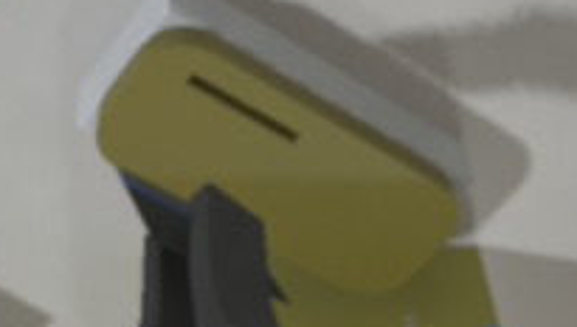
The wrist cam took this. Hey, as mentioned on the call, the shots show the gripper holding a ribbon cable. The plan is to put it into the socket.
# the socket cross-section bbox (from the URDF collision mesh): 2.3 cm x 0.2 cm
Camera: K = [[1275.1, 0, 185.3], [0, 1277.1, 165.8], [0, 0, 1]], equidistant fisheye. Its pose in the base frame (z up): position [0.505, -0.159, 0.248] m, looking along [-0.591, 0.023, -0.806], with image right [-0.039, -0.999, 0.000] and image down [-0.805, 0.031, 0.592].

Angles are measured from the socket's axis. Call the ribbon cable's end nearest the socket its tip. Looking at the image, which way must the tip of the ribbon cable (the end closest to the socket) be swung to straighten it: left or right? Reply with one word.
right
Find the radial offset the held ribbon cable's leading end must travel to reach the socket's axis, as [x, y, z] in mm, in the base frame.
[-3.7, -11.3, 0.0]
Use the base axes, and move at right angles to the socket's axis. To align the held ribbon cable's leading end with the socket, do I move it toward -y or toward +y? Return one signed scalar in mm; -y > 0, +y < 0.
11
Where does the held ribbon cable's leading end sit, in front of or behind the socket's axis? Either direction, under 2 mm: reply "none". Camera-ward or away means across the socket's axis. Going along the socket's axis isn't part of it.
In front
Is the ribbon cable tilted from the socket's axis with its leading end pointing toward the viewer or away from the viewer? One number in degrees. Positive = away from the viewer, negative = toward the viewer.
18
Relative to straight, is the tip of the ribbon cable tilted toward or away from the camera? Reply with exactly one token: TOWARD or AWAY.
AWAY
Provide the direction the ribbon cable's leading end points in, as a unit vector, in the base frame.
[-0.31, 0.21, -0.93]
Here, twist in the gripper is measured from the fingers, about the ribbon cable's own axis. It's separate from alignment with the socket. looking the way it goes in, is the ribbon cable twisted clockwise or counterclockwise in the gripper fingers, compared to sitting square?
counterclockwise
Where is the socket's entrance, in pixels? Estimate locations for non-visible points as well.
(245, 110)
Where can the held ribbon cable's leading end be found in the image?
(178, 198)
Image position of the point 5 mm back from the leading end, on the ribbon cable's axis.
(184, 209)
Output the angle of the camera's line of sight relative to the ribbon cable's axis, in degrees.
22
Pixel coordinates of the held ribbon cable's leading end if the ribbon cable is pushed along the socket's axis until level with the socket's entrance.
(179, 94)
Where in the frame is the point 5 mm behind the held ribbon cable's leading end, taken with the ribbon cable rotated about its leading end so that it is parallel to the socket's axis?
(178, 218)
